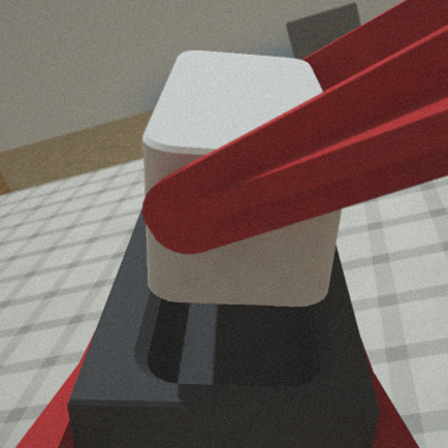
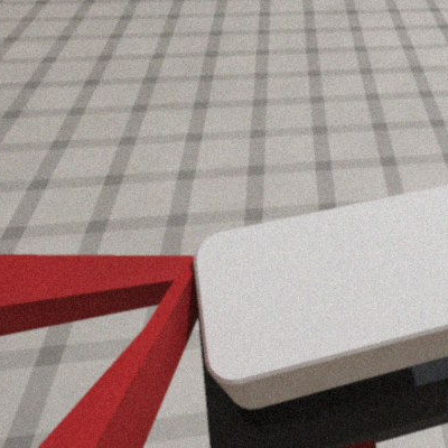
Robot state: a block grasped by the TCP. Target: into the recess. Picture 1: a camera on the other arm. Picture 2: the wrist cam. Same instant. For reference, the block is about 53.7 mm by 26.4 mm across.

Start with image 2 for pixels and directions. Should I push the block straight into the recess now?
Yes. It's lined up and straight, so push it straight in.
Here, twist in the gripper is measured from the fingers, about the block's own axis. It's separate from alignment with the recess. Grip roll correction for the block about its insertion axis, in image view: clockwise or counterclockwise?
clockwise
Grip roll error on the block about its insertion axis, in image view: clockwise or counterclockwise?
counterclockwise
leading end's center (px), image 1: (239, 215)
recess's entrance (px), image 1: (238, 272)
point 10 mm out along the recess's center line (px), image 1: (241, 227)
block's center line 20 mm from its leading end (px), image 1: (245, 108)
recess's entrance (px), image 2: (356, 333)
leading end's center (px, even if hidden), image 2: (357, 313)
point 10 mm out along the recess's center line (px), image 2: (357, 319)
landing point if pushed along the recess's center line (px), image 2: (356, 331)
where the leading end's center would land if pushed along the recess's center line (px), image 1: (236, 272)
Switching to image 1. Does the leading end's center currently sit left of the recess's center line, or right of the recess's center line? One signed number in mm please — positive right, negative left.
0
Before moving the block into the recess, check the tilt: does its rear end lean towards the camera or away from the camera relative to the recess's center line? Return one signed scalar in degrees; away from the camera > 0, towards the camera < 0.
0
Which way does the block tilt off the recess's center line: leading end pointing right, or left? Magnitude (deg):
left, 1°
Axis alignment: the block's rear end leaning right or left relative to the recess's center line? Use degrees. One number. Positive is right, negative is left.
1
